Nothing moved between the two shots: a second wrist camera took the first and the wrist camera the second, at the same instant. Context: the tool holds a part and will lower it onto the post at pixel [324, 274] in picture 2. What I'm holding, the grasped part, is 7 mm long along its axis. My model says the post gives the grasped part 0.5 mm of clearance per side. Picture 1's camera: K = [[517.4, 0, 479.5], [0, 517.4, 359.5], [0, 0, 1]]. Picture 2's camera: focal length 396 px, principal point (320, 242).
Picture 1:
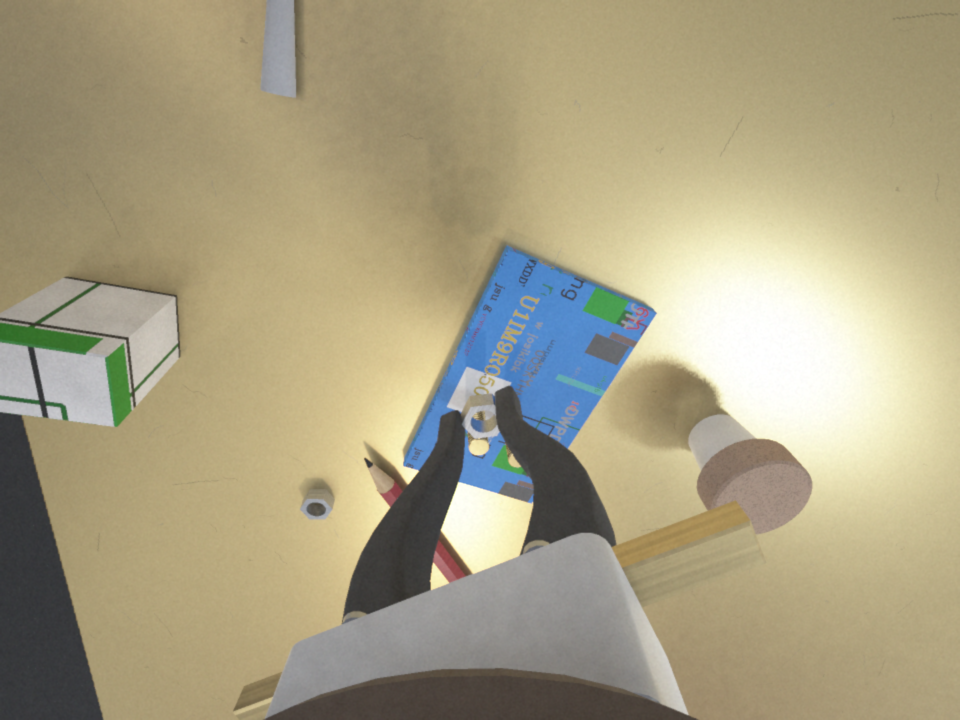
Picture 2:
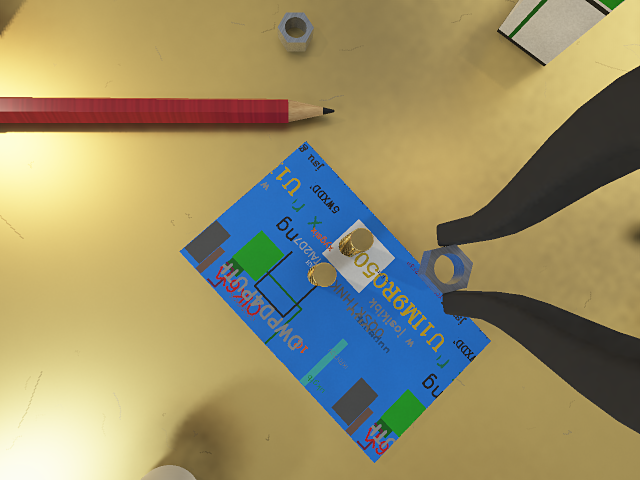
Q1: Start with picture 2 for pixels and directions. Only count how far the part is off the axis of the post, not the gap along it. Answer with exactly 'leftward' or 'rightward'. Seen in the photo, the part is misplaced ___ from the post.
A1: rightward
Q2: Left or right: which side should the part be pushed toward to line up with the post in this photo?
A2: left
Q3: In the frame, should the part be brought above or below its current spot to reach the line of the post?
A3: Below
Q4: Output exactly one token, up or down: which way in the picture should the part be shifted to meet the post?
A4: down
